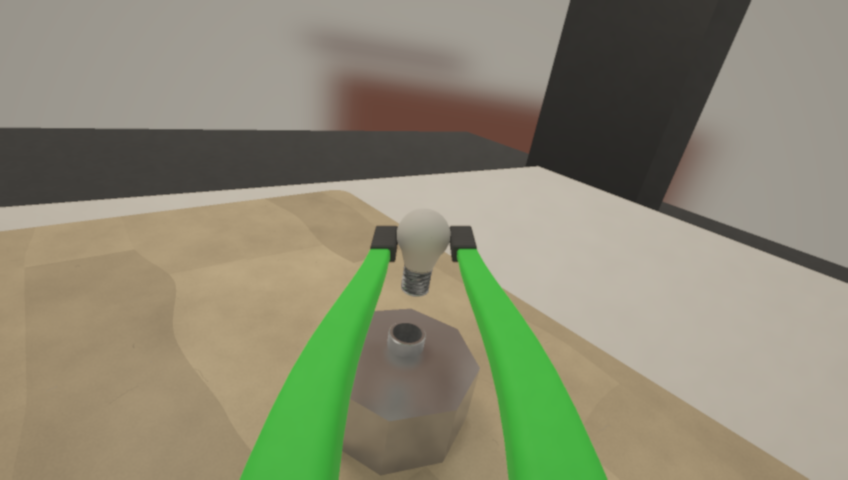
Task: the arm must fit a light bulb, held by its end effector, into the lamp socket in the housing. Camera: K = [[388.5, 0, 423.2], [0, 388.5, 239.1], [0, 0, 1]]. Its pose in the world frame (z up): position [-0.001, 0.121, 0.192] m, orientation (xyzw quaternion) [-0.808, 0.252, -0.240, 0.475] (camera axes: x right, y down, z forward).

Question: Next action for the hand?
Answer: It's lined up and straight, so push it straight in.
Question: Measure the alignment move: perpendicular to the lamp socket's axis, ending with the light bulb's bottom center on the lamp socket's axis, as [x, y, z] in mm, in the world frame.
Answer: [0.0, 0.0, 0.0]
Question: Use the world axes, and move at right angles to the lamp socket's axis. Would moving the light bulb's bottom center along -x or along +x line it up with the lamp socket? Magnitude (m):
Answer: 0.000 m
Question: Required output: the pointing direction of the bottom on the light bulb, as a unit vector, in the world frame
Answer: [0.00, 0.00, -1.00]
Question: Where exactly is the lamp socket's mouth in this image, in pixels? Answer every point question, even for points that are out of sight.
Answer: [407, 332]
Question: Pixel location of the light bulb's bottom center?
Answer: [414, 289]
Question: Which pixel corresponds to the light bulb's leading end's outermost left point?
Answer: [400, 287]
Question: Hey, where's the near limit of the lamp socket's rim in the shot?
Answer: [405, 342]
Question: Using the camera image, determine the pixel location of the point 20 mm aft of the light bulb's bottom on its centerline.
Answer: [421, 246]
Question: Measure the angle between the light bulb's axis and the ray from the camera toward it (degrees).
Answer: 57
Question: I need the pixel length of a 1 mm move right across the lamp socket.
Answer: 2.3
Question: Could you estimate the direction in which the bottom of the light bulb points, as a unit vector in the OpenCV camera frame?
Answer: [-0.15, 0.89, 0.43]
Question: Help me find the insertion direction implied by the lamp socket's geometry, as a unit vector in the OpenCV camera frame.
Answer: [-0.15, 0.89, 0.43]
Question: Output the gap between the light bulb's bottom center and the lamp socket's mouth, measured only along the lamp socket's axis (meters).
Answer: 0.023
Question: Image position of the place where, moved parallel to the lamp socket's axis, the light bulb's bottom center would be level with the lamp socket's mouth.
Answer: [407, 332]
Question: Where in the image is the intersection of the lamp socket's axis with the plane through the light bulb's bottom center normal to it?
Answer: [414, 289]
